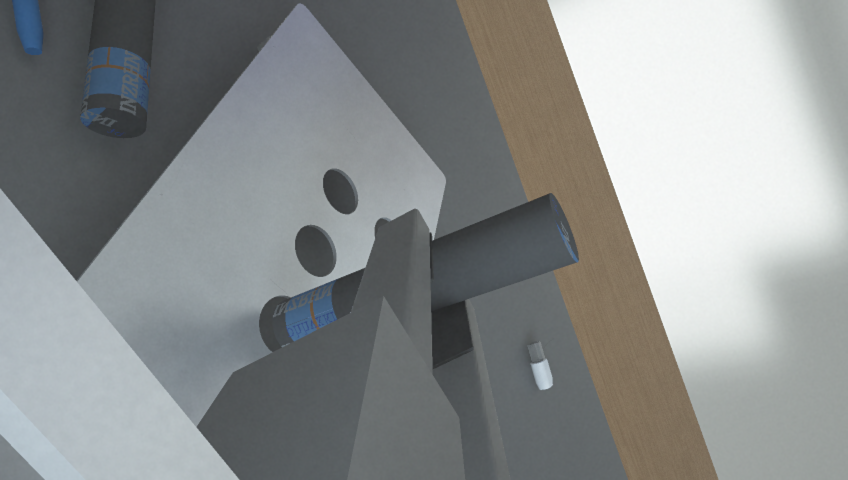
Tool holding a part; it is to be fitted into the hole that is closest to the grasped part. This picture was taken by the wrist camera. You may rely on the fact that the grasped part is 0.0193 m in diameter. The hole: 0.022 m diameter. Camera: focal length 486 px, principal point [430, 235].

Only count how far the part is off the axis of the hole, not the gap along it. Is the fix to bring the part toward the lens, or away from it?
Away from the lens, 5.0 mm.
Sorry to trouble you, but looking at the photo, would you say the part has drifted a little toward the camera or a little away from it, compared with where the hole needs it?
toward
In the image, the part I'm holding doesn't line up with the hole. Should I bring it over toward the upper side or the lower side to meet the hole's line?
upper
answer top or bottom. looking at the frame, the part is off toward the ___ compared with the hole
bottom
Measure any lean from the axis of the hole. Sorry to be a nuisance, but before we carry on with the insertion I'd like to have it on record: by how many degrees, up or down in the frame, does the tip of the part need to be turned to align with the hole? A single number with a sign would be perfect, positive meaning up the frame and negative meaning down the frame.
+3°
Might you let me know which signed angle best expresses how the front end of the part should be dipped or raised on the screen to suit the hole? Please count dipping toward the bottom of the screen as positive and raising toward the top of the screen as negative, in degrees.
-3°
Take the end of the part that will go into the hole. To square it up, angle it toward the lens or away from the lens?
Away from the lens
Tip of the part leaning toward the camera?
Yes
